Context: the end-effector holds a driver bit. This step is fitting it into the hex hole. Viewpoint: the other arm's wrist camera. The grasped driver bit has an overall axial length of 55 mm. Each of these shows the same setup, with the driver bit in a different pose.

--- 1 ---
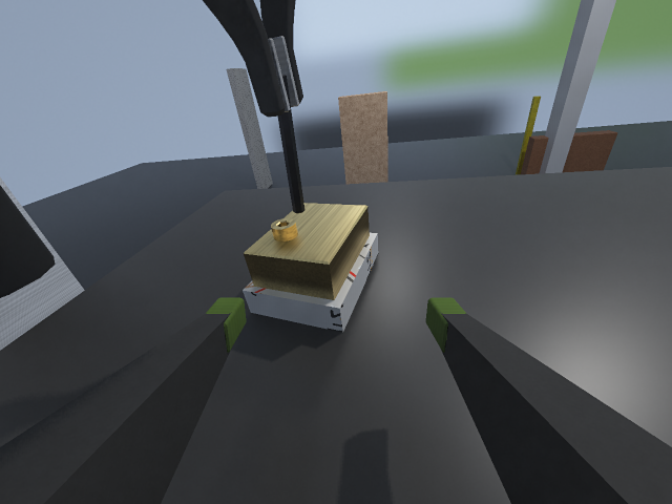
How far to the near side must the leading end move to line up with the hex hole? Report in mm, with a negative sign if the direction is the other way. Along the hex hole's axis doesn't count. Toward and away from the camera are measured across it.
-6.0

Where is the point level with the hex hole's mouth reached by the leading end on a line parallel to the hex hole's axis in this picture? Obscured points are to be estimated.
(301, 225)

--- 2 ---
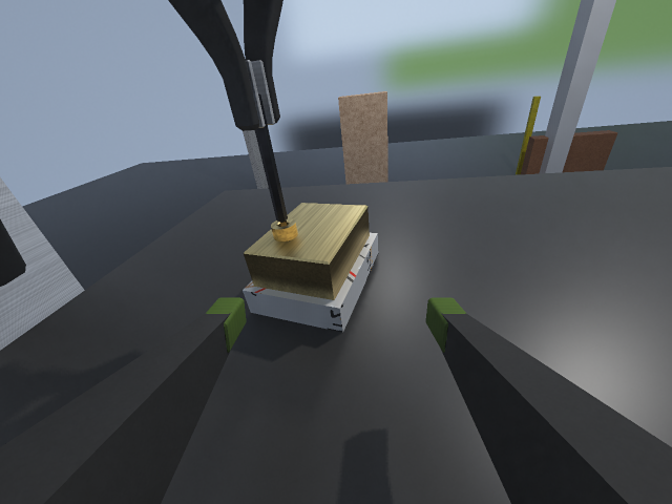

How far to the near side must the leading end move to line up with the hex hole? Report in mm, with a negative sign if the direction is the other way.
0.0

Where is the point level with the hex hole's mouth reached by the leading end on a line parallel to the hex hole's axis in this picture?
(283, 223)

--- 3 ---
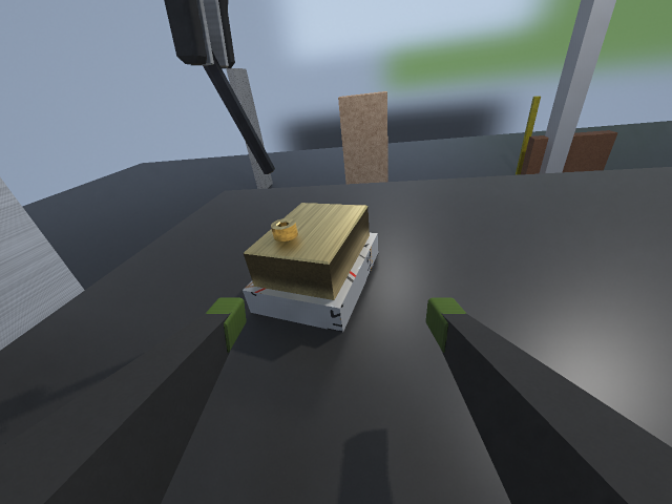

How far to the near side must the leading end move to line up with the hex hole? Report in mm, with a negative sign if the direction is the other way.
1.4

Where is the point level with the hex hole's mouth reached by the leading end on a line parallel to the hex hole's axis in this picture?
(281, 222)

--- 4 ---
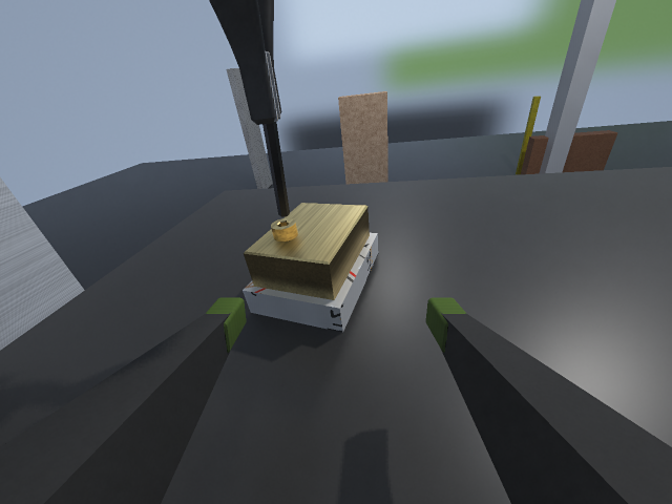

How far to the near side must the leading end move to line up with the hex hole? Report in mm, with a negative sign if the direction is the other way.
0.3

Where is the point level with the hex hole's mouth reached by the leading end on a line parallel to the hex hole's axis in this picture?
(286, 222)

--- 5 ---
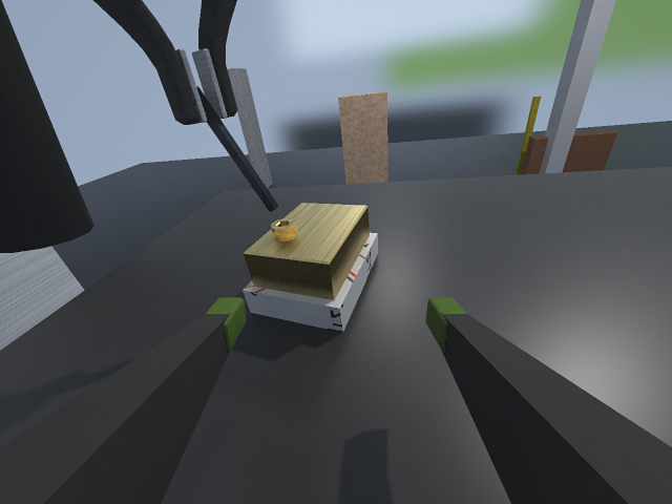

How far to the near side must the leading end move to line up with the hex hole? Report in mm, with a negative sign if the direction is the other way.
-3.5

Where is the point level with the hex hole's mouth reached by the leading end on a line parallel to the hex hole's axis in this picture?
(278, 227)

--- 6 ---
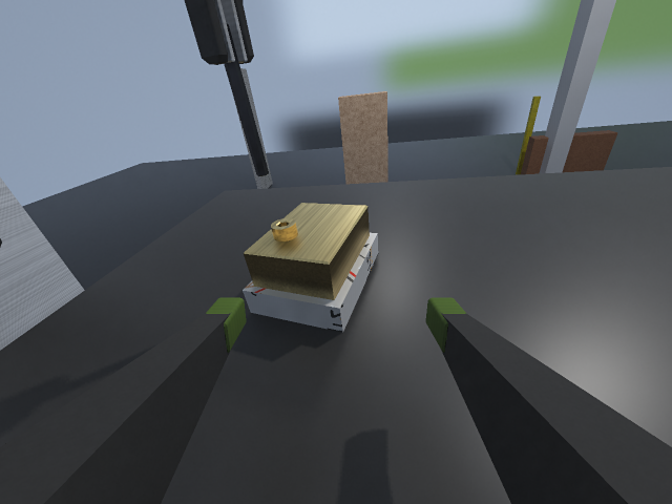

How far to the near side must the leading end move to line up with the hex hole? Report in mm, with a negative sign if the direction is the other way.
2.6

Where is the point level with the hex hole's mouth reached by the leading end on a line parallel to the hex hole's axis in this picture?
(275, 223)

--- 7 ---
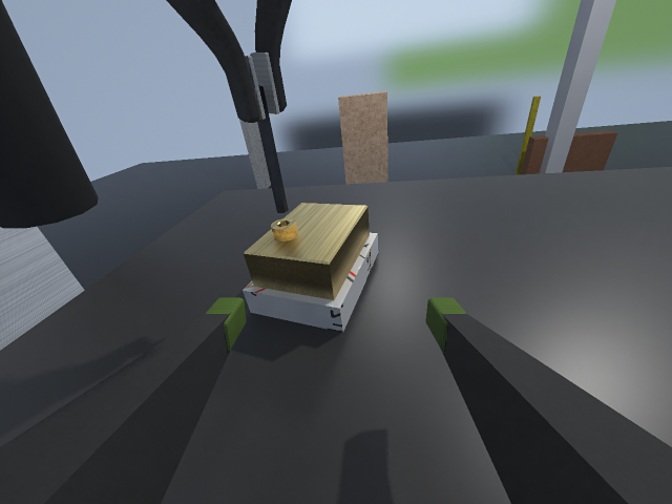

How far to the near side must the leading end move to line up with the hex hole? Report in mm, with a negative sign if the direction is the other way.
1.0

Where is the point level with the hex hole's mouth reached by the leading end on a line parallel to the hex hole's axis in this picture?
(285, 222)
